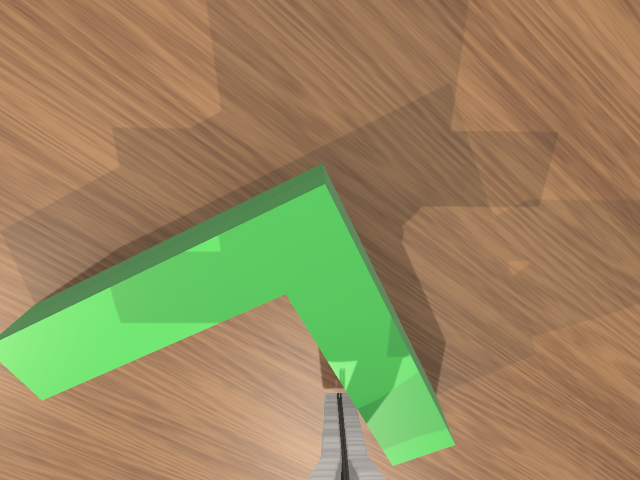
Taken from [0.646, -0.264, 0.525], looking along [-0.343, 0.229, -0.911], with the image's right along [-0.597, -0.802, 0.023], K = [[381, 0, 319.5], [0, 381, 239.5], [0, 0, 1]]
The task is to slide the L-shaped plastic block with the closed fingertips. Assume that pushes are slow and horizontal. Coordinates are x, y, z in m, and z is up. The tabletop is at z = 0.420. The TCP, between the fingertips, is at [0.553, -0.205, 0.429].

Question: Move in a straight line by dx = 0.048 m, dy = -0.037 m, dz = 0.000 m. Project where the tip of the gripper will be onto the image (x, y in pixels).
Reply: [346, 257]

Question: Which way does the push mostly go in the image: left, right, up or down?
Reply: up

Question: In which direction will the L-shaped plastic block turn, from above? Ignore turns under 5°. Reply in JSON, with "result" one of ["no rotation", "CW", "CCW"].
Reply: {"result": "CCW"}
